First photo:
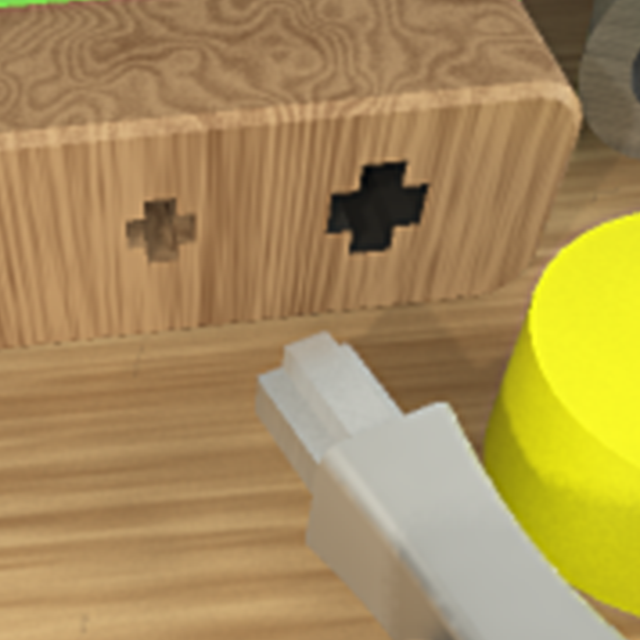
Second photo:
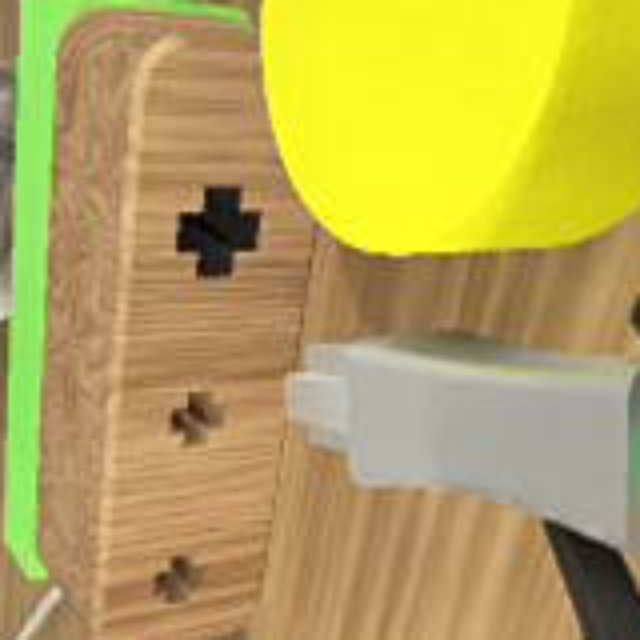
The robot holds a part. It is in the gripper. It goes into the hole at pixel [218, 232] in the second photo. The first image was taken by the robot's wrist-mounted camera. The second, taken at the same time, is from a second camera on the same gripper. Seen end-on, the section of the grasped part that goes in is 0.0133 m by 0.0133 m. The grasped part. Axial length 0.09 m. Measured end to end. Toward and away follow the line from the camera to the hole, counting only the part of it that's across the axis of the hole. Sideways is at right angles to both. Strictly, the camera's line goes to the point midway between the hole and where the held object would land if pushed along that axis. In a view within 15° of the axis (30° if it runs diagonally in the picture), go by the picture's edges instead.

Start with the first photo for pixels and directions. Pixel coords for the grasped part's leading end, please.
(299, 375)

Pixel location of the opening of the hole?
(376, 209)

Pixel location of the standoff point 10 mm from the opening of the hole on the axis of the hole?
(395, 256)

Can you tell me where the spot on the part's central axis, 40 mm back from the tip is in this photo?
(472, 612)

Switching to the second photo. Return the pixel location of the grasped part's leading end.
(322, 391)

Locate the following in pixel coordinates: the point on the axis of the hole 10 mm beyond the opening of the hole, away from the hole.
(252, 252)

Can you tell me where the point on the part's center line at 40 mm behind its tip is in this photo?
(544, 427)

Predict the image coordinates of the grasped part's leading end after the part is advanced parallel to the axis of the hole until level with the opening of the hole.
(238, 329)

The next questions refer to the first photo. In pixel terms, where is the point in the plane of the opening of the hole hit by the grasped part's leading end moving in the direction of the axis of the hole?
(264, 255)

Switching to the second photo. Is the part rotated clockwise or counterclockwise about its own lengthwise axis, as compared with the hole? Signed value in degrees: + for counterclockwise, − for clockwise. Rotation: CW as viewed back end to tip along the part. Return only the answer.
0

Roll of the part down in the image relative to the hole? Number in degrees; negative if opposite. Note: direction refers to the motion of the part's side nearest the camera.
0

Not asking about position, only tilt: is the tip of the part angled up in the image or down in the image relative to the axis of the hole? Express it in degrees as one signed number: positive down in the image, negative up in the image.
16

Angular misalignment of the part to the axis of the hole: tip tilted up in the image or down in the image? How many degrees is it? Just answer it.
Down, 16 degrees

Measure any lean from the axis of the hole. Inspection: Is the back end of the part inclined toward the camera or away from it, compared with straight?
The back end is inclined 8° toward the camera.

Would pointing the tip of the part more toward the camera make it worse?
No

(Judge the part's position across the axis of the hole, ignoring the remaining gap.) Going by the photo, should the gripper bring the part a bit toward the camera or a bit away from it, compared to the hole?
A bit toward the camera, 12.7 mm.

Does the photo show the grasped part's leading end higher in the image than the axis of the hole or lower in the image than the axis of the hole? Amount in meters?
Lower, 0.0103 m
